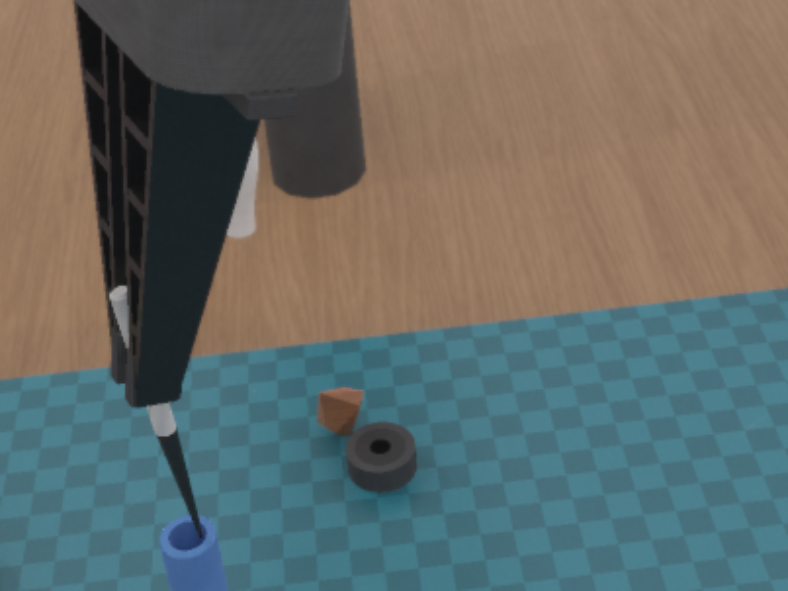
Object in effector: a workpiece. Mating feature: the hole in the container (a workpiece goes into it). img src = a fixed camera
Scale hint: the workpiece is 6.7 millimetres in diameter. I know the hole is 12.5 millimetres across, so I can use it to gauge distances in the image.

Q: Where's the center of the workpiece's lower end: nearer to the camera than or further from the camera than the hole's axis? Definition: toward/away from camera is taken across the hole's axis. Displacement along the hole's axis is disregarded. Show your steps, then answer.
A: Lower end at (201, 536), hole at (187, 535)
Gap along the axis ≈ 0.2 mm
Pushed straight in, it lands at (201, 536)
Its miss has a component of 4.7 px nearer to the camera
Scale that way ≈ 2.29 px/mm
Offset = 4.7 / 2.29 = 2.1 mm
Answer: nearer
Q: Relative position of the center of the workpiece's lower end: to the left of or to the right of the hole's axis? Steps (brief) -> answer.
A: Lower end at (201, 536), hole at (187, 535)
Gap along the axis ≈ 0.2 mm
Pushed straight in, it lands at (201, 536)
Its miss has a component of 13.2 px to the right
Scale that way ≈ 3.14 px/mm
Offset = 13.2 / 3.14 = 4.2 mm
Answer: right
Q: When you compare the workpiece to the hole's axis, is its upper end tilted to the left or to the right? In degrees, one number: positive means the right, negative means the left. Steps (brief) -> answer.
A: Lower end at (201, 536)
50 mm back along its center line: (163, 422)
If it were straight, that would be at (177, 423)
The difference has a component of 13.7 px to the left
At about 3.32 px/mm, that's 13.7 / 3.32 = 4.1 mm
Its upper end leans asin(4.1 / 50) = 5° that way, so its lower end points to the right
Answer: -5
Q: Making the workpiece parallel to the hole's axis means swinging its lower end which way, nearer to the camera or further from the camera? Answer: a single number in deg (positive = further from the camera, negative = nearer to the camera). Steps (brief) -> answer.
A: If it were straight, the workpiece would be seen about 43° from end-on
It's seen about 46° from end-on
Its upper end leans 46 - 43 = 3° further from the camera, so its lower end points nearer to the camera
Answer: 3
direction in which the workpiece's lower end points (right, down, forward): [0.17, 0.84, 0.52]
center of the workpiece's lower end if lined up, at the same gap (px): (187, 535)
